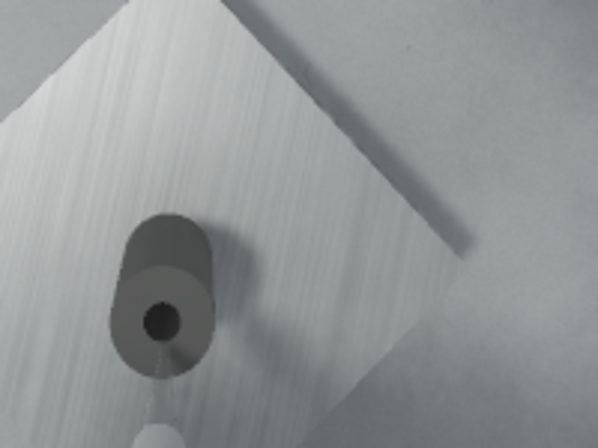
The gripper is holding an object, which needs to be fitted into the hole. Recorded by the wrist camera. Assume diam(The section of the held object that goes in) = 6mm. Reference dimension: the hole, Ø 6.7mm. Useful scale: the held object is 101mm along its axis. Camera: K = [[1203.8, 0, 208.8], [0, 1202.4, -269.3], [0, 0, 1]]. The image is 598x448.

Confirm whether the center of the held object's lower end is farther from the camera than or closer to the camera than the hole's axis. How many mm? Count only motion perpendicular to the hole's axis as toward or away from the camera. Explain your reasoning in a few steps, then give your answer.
Tip at [165, 347], hole at [162, 322]
Gap along the axis ≈ 1.2 mm
Pushed straight in, it lands at [165, 345]
Its miss has a component of 22.5 px farther from the camera
Scale that way ≈ 5.99 px/mm
Offset = 22.5 / 5.99 = 3.8 mm
So: farther, 3.8 mm

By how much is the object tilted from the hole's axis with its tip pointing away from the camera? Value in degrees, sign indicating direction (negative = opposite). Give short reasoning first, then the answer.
If it were straight, the object would be seen about 18° from end-on
It's seen about 27° from end-on
Its tail end leans 27 - 18 = 9° farther from the camera, so its tip points closer to the camera
So: -9
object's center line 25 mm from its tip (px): [160, 428]
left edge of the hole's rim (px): [143, 320]
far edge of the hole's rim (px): [160, 342]
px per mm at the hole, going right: 5.6
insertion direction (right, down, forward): [-0.01, 0.16, 0.99]
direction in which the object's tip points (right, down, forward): [-0.01, 0.00, 1.00]
